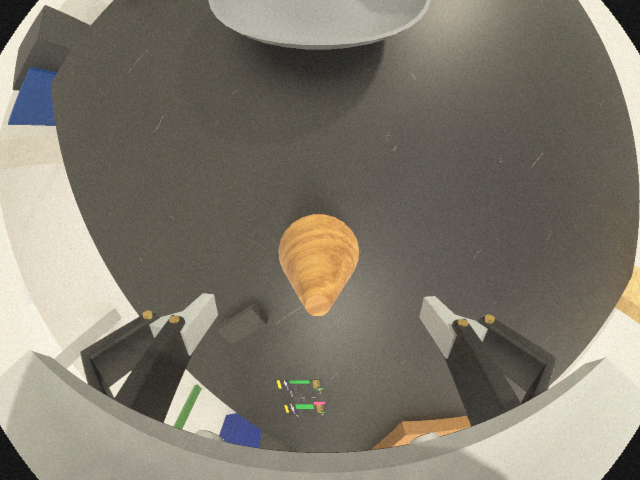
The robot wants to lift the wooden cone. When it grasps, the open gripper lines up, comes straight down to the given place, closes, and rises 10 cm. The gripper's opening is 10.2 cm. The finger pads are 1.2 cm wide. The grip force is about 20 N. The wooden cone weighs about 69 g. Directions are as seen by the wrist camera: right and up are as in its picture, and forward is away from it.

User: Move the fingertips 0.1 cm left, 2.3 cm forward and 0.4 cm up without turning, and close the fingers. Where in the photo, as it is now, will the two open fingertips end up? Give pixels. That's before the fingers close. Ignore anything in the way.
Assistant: (230, 289) and (404, 291)

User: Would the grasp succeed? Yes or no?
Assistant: Yes

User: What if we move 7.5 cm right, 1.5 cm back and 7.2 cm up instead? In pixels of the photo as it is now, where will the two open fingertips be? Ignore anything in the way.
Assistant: (376, 145) and (535, 174)

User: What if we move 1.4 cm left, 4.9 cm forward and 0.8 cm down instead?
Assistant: (228, 296) and (372, 300)

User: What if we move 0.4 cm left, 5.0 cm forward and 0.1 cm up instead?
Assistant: (241, 285) and (387, 287)

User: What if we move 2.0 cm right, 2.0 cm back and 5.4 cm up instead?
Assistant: (237, 183) and (478, 193)

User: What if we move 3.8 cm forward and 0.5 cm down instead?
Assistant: (240, 297) and (397, 299)

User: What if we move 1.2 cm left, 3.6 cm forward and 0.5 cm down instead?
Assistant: (223, 296) and (379, 300)

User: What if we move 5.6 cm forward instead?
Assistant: (248, 284) and (389, 286)

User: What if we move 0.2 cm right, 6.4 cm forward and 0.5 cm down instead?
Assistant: (254, 289) and (388, 291)
